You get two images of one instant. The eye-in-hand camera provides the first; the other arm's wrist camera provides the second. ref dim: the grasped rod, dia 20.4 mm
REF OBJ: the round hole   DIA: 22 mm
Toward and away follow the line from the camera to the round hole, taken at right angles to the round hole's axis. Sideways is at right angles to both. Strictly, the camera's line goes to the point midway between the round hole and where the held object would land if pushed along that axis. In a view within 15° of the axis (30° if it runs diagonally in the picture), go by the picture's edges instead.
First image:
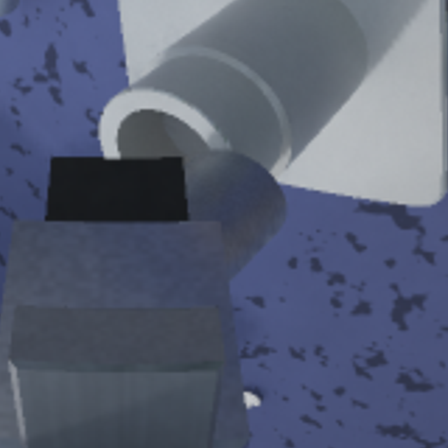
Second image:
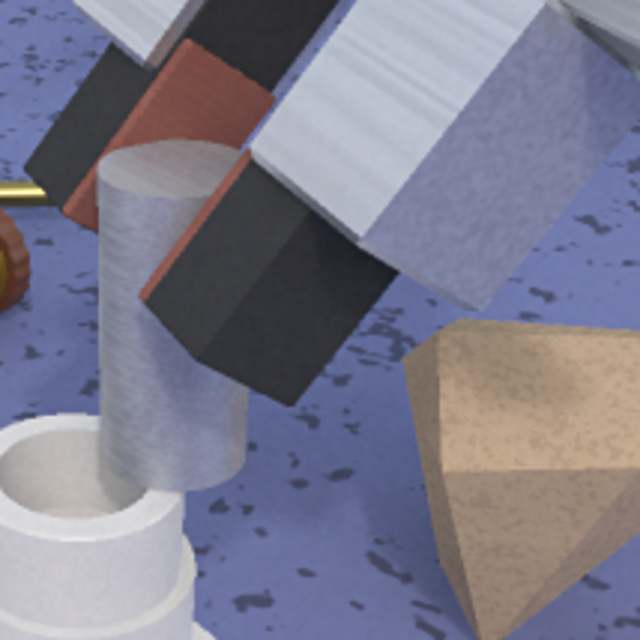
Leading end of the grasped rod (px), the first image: x=234, y=196
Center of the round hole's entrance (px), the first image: x=165, y=159
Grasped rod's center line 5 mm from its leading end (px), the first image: x=218, y=210
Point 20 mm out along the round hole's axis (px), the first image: x=95, y=213
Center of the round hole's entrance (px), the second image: x=73, y=471
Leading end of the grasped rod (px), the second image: x=172, y=451
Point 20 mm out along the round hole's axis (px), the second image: x=73, y=348
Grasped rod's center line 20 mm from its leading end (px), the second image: x=174, y=326
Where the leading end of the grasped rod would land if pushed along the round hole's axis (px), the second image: x=172, y=454
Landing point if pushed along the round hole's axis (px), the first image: x=235, y=194
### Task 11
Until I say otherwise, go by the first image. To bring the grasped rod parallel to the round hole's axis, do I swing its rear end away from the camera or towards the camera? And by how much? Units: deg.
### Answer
1.5° away
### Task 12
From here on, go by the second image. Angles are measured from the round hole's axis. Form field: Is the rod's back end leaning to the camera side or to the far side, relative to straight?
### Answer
The back end leans 1.6° to the far side.
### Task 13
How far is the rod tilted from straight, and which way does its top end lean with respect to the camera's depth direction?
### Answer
1.6 degrees, top end away from the camera
